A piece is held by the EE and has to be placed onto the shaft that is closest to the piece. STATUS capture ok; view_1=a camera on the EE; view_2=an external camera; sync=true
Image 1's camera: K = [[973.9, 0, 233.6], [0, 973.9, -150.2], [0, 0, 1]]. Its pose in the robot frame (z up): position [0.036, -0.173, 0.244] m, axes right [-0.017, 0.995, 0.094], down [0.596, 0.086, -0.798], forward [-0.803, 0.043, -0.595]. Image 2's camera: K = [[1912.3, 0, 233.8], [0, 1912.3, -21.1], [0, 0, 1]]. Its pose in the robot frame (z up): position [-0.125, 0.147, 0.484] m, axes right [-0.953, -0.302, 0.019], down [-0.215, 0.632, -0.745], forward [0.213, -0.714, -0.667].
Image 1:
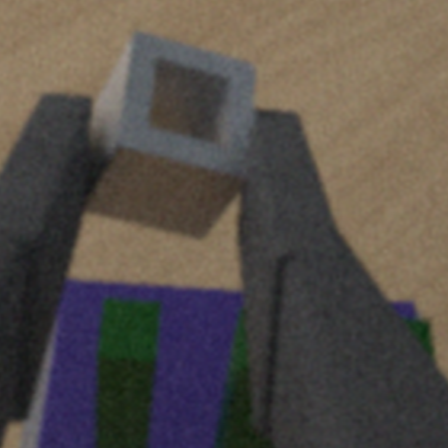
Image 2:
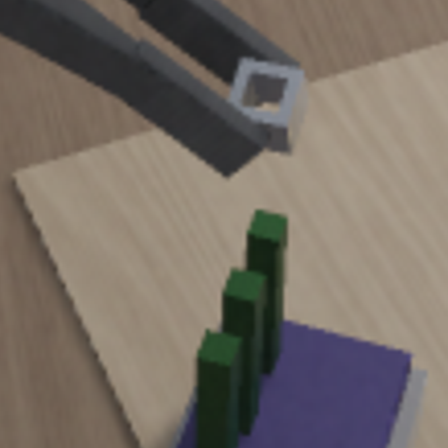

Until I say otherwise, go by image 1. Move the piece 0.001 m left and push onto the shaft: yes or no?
No. Swing the piece's top 16.9° left and 3.9° farther from the camera, pivoting on its leading end. Then make that move, and push it straight on.
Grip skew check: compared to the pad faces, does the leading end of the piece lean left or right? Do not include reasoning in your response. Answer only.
Left
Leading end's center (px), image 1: [148, 167]
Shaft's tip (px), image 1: [129, 328]
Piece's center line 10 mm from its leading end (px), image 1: [175, 125]
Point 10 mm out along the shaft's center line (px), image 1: [131, 293]
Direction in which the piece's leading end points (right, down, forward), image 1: [-0.38, 0.70, 0.60]
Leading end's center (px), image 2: [270, 121]
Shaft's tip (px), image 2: [267, 224]
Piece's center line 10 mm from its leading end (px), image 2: [266, 102]
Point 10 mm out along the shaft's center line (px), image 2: [268, 199]
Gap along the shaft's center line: 0.040 m
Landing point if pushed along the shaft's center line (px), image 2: [265, 227]
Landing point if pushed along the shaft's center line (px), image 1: [137, 329]
